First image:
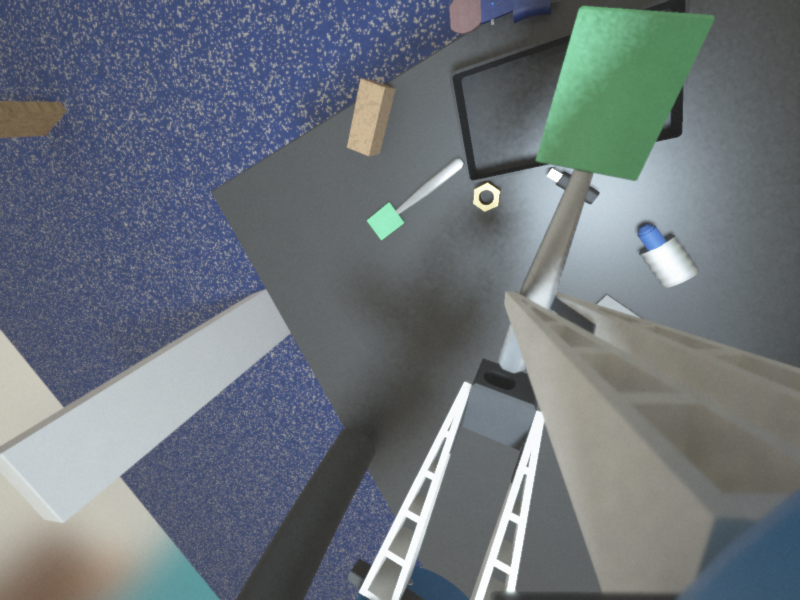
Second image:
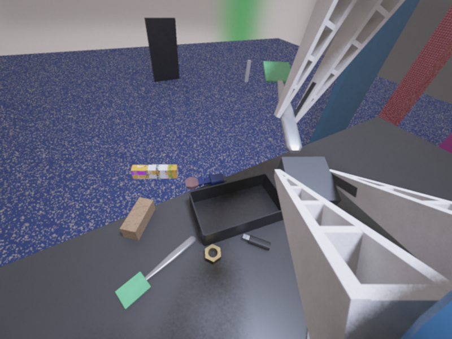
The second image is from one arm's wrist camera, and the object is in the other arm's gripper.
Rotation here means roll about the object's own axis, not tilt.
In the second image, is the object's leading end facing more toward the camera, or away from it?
Toward

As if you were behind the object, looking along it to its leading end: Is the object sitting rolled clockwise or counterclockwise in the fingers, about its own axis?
Clockwise

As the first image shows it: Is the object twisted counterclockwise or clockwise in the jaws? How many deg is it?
Clockwise, 24.9°

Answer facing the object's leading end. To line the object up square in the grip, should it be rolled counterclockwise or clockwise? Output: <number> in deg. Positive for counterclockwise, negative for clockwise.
-24.9

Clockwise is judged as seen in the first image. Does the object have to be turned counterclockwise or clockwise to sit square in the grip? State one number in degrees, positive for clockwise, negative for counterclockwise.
-24.9
